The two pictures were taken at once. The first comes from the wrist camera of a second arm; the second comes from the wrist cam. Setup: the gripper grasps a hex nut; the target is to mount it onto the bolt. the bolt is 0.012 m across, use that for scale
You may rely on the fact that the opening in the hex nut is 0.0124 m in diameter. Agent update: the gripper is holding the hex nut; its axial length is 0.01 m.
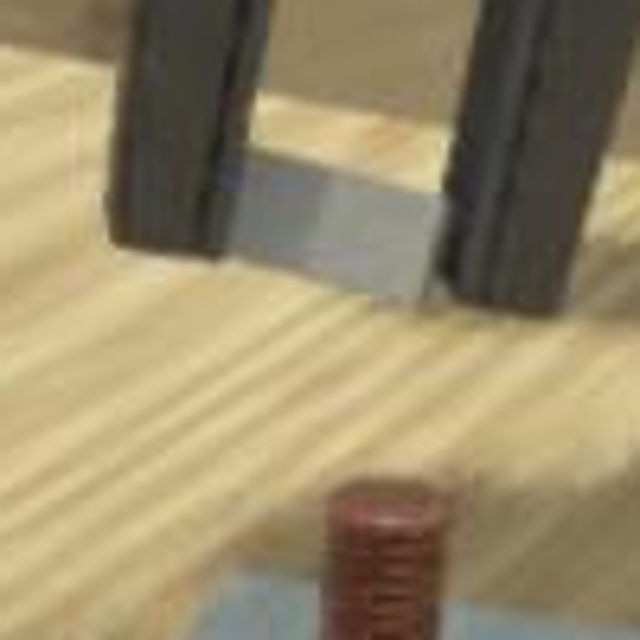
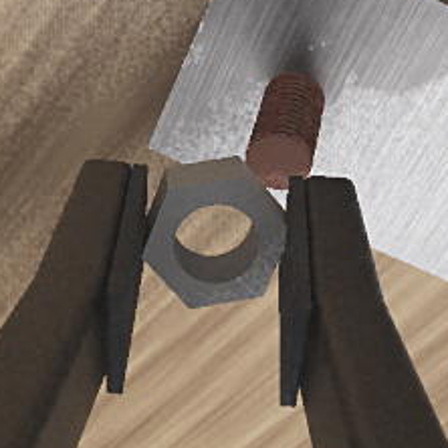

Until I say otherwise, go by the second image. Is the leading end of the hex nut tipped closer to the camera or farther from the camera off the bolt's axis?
Farther
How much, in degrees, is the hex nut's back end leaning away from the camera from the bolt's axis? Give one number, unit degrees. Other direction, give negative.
-17
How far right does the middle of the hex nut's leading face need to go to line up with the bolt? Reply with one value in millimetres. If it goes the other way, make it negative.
7.7
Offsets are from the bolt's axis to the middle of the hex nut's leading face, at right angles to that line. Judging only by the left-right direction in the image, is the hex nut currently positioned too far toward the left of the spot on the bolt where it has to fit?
Yes
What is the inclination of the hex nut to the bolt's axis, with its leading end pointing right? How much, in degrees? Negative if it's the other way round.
-11
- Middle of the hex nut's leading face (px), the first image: (320, 282)
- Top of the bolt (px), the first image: (389, 497)
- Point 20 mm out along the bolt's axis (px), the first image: (404, 293)
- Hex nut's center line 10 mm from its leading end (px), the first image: (349, 175)
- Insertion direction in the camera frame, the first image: [-0.05, 0.92, 0.40]
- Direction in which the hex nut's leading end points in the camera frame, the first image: [-0.26, 0.96, 0.11]
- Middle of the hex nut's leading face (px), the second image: (211, 218)
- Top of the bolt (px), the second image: (277, 163)
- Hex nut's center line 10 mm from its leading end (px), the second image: (216, 244)
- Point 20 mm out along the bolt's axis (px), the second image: (259, 232)
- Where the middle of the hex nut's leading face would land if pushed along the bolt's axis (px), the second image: (234, 149)
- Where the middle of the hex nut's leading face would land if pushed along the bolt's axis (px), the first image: (307, 490)
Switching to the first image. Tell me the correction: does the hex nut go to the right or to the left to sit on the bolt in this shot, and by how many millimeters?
To the right, 7.7 millimeters
